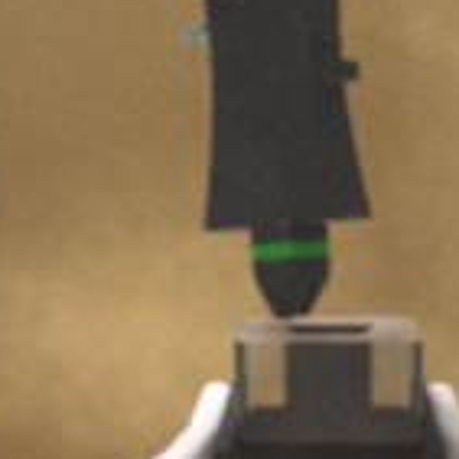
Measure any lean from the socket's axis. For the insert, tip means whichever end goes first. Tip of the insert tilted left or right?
Right
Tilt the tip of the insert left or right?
Left
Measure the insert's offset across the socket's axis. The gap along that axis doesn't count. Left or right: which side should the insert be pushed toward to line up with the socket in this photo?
right
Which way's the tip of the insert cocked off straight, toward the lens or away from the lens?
Toward
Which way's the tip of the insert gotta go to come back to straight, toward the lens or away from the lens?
Away
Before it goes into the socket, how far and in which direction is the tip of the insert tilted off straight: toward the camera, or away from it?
7.1° toward the camera
